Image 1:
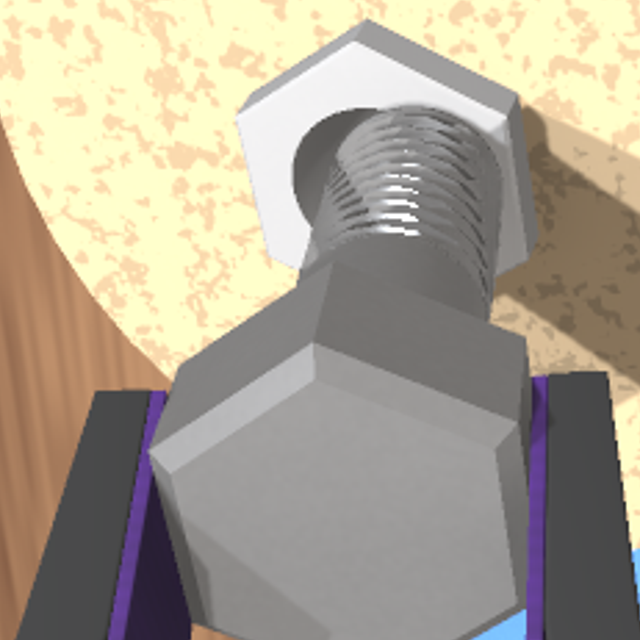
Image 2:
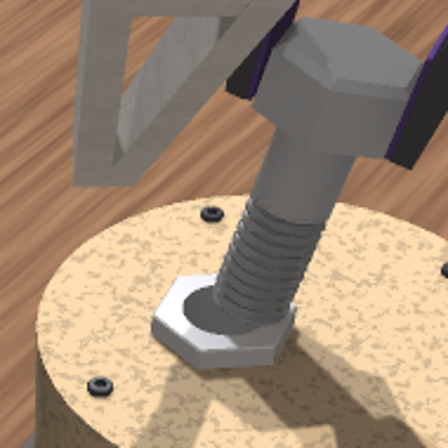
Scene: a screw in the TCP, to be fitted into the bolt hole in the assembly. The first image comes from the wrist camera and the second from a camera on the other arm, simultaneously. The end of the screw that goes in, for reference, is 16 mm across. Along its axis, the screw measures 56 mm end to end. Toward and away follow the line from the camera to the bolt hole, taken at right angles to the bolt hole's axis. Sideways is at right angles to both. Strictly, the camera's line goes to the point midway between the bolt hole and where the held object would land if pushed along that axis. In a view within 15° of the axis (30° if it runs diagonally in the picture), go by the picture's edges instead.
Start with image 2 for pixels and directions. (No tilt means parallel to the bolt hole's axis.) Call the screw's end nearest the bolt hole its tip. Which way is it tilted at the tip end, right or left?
left
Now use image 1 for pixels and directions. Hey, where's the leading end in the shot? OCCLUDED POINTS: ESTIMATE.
(417, 185)
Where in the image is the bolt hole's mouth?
(381, 191)
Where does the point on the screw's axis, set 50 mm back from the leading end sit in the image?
(355, 493)
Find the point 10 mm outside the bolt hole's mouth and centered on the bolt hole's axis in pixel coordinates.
(349, 251)
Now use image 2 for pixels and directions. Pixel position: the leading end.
(248, 303)
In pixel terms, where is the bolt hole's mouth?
(224, 309)
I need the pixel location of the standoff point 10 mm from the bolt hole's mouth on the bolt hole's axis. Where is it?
(230, 268)
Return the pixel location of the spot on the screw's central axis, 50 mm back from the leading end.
(342, 80)
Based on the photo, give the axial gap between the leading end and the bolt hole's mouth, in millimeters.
1.7 mm
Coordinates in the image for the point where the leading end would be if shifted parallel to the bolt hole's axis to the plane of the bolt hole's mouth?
(247, 310)
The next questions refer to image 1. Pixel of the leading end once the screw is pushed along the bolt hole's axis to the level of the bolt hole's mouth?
(422, 175)
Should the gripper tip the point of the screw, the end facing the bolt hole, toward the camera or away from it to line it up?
Toward the camera
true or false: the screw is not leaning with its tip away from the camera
false
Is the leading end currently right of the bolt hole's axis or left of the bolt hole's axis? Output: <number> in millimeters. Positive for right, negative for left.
2.6
